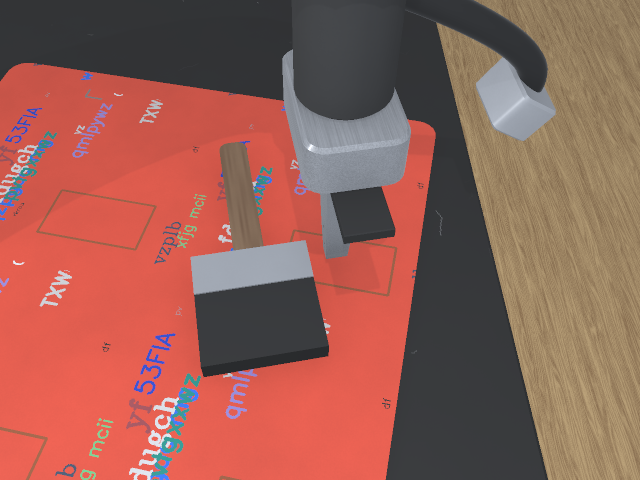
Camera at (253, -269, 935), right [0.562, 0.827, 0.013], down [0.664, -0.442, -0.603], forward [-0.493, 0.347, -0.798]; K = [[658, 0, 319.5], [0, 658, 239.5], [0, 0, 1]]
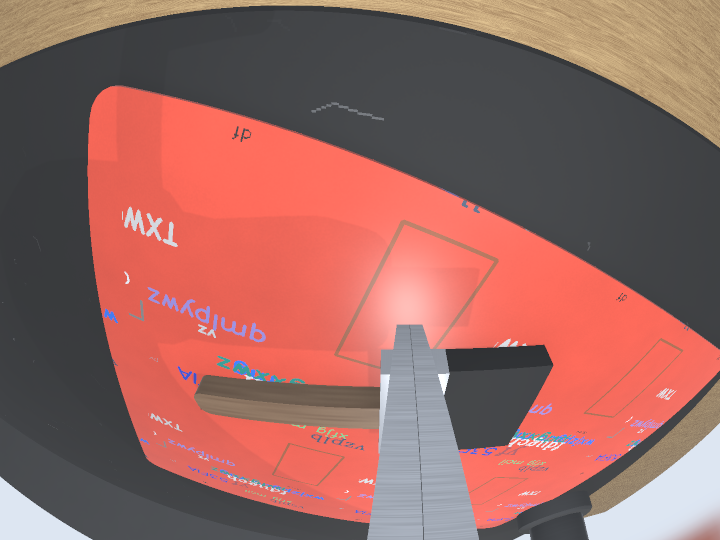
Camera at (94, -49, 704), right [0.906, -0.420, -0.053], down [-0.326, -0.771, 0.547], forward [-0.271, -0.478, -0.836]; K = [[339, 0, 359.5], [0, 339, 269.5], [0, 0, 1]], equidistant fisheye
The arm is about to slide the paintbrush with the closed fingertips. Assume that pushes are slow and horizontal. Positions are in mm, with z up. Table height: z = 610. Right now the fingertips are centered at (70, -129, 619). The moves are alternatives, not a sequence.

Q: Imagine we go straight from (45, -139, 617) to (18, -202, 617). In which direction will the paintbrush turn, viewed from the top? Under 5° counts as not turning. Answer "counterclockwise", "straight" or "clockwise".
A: counterclockwise

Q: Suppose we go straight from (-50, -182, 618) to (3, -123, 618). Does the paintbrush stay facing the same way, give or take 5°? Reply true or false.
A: false

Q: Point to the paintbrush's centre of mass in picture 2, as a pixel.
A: (401, 409)

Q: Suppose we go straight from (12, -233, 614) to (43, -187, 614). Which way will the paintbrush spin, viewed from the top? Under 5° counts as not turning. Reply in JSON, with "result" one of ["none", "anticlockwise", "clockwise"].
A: {"result": "none"}

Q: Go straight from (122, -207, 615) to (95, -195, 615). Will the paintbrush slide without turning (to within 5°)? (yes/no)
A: yes

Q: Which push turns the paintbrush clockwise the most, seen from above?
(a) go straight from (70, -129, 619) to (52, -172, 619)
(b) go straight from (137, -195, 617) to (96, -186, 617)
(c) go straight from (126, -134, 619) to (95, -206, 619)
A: (c)

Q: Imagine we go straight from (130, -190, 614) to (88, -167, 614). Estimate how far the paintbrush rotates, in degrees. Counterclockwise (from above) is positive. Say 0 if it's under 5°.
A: 8

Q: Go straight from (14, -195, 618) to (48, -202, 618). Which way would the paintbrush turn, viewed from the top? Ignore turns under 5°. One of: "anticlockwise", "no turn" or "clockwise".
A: anticlockwise

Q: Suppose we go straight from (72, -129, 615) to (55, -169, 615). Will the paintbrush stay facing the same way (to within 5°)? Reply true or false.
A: true

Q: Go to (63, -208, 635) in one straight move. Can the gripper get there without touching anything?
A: No.

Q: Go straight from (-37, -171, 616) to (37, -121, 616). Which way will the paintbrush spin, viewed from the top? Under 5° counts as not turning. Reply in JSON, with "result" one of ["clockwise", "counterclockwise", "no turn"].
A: {"result": "clockwise"}

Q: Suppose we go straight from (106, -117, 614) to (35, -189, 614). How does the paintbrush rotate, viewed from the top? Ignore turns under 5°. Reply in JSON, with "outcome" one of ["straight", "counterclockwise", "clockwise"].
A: {"outcome": "straight"}

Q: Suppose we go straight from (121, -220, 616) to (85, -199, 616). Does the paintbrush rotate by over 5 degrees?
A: No

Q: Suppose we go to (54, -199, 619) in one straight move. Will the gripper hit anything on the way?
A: Yes.
